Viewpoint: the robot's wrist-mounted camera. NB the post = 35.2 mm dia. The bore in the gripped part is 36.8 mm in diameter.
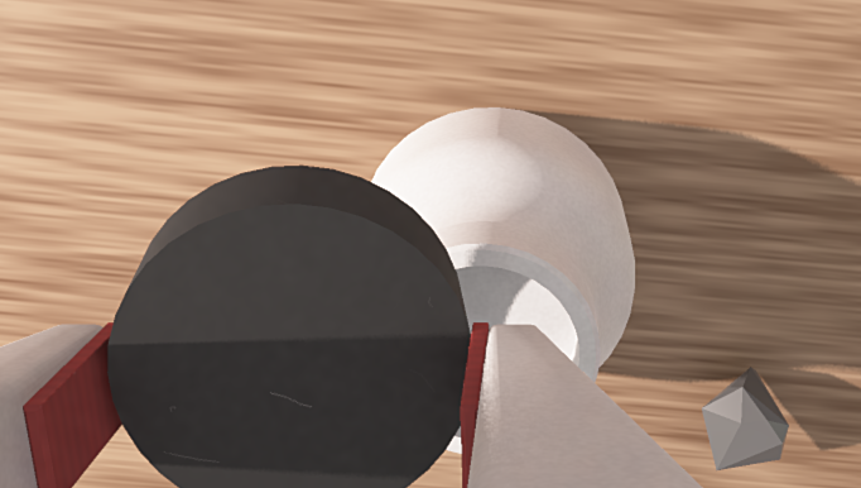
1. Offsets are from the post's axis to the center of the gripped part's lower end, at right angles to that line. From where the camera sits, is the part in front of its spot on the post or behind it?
in front
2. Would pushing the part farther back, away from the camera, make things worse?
No
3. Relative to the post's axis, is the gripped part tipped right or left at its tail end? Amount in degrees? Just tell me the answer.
Right, 8°
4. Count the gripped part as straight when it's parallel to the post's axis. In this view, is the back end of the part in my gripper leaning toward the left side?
No
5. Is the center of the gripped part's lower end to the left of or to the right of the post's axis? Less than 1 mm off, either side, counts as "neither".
Left
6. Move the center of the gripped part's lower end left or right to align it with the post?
Right
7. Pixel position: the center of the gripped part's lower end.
[302, 320]
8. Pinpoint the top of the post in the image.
[482, 356]
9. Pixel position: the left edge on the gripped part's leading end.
[134, 288]
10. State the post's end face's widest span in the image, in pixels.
227 px
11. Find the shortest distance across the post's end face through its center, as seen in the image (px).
202 px
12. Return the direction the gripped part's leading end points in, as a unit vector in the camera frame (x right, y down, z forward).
[-0.15, -0.40, 0.90]
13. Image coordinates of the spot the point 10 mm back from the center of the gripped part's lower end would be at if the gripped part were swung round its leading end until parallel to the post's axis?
[285, 355]
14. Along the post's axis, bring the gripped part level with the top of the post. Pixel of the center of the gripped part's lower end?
[328, 265]
